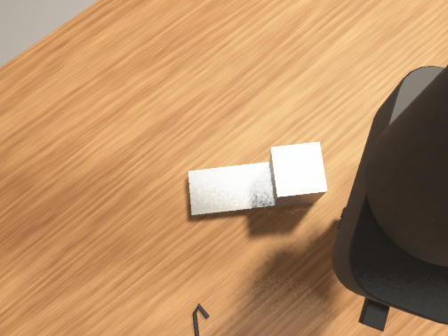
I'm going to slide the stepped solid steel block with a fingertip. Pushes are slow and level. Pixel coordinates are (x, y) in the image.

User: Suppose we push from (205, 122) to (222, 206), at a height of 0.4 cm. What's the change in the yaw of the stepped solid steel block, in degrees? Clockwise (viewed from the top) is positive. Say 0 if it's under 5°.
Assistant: -39
